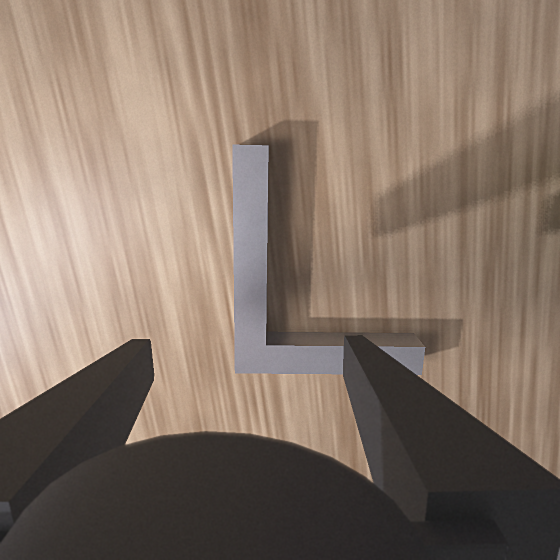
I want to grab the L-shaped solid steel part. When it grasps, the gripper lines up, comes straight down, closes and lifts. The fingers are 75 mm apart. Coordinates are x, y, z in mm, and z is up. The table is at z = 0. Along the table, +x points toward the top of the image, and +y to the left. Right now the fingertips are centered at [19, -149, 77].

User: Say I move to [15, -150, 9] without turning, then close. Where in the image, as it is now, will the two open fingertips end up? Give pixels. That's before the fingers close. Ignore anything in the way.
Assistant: [188, 308] and [324, 305]

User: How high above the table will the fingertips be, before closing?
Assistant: 9 mm

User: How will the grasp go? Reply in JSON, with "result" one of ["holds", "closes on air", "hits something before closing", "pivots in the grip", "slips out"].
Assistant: {"result": "holds"}

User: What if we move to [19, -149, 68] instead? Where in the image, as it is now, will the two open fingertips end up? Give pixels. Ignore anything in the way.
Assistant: [158, 348] and [339, 344]

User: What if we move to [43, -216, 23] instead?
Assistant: [312, 265] and [460, 263]

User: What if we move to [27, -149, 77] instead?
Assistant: [150, 339] and [344, 335]

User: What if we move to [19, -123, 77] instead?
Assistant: [87, 358] and [278, 355]
